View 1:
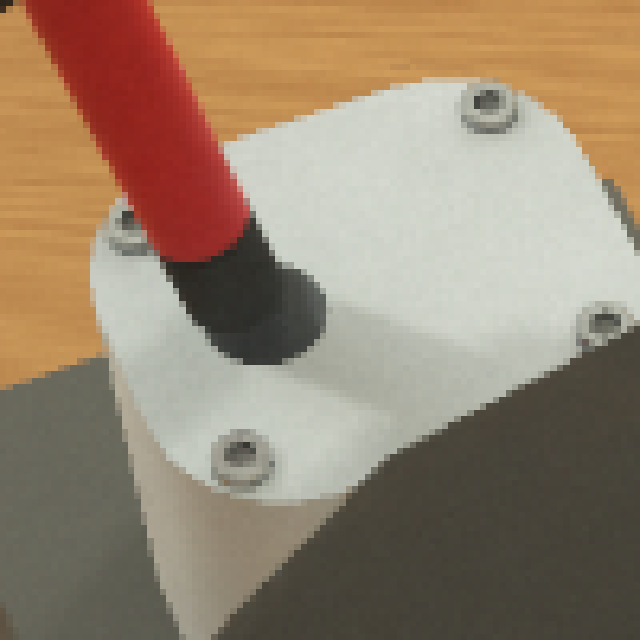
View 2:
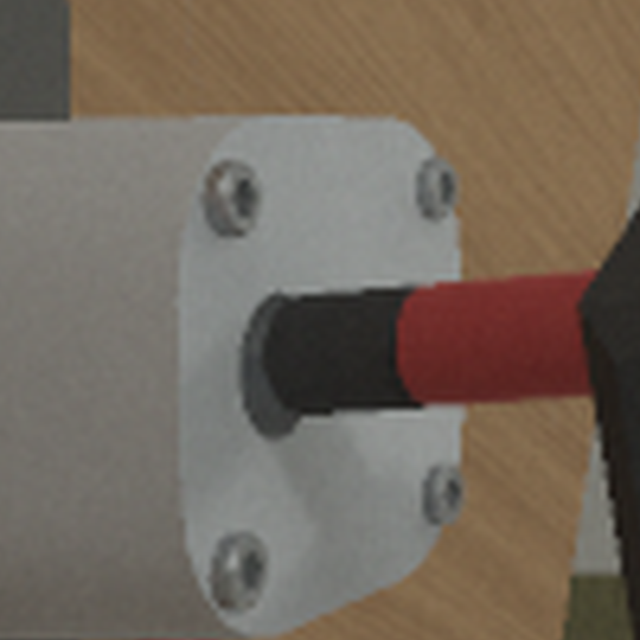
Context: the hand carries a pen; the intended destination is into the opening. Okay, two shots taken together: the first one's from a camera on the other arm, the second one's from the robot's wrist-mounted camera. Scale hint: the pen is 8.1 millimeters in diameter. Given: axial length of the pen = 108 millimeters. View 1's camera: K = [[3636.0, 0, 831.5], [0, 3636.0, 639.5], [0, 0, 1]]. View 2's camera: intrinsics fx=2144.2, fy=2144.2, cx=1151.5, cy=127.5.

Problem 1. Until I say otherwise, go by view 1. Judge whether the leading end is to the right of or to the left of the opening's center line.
Left
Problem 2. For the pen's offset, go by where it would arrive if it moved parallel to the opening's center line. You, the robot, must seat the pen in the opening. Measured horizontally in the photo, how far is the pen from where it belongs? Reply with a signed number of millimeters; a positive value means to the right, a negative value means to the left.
-1.9 mm
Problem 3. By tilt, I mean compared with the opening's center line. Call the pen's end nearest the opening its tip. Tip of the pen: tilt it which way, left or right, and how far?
11° to the left
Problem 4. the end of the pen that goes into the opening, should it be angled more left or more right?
left
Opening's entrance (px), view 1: [265, 313]
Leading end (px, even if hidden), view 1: [238, 298]
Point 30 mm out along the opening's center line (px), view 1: [226, 75]
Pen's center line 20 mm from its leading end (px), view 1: [160, 147]
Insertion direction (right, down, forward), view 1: [-0.04, 0.49, 0.87]
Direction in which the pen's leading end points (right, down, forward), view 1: [0.15, 0.48, 0.87]
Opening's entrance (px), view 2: [278, 366]
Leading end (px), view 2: [293, 356]
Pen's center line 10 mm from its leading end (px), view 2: [422, 346]
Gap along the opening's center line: 2.0 mm
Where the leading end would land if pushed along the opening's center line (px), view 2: [264, 356]
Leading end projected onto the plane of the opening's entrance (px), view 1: [240, 313]
